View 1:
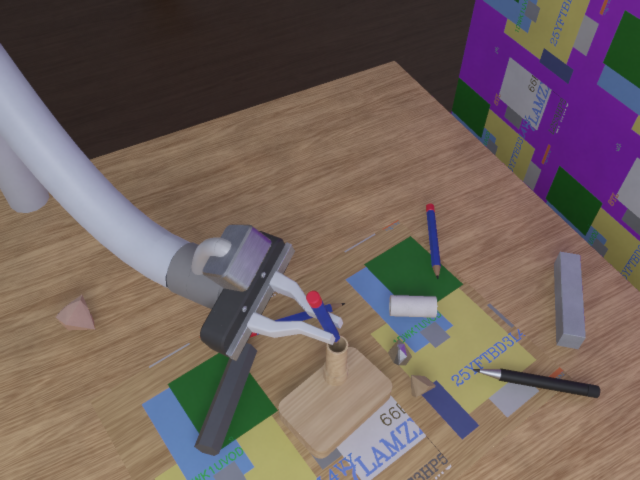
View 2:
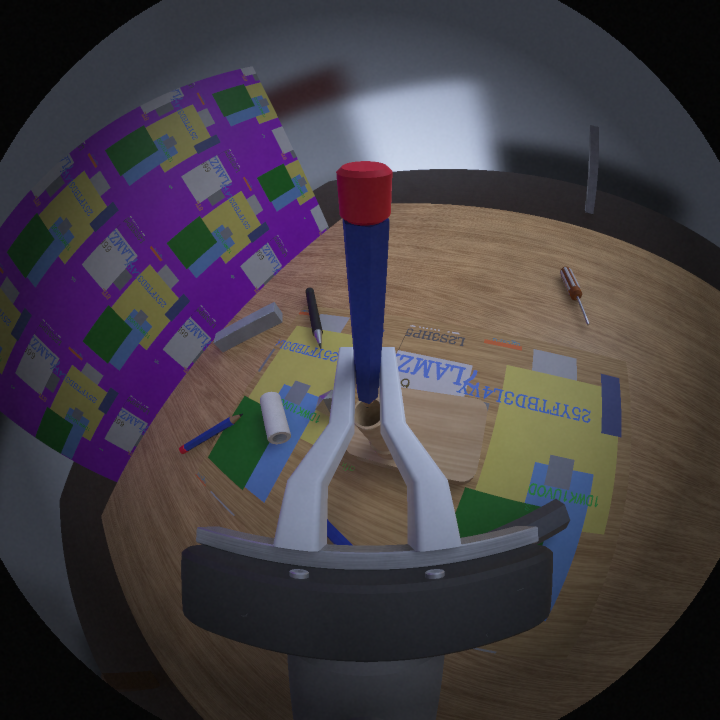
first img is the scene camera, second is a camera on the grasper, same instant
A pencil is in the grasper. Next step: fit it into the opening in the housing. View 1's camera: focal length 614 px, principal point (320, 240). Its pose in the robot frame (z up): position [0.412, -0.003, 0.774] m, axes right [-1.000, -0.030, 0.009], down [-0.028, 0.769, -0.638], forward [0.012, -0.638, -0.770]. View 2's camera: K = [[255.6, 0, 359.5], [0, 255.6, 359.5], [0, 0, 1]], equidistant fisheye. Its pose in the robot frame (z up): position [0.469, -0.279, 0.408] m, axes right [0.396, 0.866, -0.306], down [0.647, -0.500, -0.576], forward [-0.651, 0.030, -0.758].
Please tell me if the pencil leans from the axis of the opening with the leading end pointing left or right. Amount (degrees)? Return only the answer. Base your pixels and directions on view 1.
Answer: right, 11°
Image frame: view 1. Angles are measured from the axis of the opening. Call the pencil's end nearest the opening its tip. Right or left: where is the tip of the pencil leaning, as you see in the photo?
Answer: right
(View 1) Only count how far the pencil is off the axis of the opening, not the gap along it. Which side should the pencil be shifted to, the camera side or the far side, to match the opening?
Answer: The far side, 1 mm.
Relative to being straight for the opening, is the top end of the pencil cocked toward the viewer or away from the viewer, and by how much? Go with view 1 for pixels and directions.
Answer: Toward the viewer, 13°
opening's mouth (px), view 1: (337, 344)
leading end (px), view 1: (337, 342)
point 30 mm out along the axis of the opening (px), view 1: (338, 326)
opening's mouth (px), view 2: (368, 412)
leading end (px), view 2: (367, 407)
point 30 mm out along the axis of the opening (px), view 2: (349, 384)
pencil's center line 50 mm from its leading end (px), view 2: (367, 354)
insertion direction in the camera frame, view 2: [0.31, 0.58, 0.76]
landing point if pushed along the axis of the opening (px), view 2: (369, 411)
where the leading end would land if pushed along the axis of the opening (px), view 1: (337, 345)
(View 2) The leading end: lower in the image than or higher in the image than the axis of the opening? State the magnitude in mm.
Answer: higher, 1 mm
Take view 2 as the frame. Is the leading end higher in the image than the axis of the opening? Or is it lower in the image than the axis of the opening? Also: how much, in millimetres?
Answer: higher, 1 mm
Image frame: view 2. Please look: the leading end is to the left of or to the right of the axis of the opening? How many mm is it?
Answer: right, 1 mm
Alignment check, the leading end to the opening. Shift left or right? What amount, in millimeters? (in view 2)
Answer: left, 1 mm
